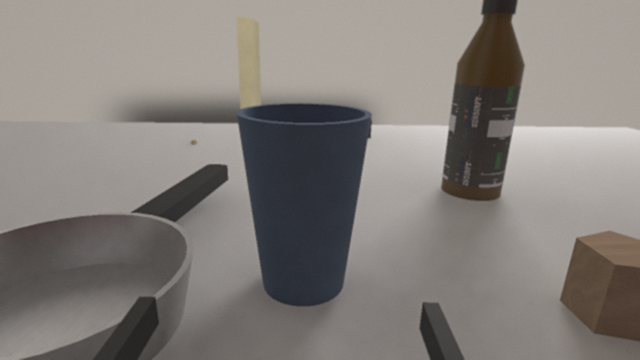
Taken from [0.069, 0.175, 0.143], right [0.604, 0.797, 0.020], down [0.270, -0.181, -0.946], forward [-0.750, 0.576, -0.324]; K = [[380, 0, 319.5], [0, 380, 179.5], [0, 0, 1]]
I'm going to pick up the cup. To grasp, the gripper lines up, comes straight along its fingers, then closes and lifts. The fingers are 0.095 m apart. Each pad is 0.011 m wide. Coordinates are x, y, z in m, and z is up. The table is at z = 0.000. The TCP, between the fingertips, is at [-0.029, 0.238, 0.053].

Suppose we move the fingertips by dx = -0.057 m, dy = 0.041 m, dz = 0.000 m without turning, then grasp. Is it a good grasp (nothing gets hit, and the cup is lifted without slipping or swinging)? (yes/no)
no

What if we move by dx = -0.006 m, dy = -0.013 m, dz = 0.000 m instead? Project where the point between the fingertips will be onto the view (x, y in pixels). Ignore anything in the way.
[249, 314]

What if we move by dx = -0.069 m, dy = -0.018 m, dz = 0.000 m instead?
[179, 248]
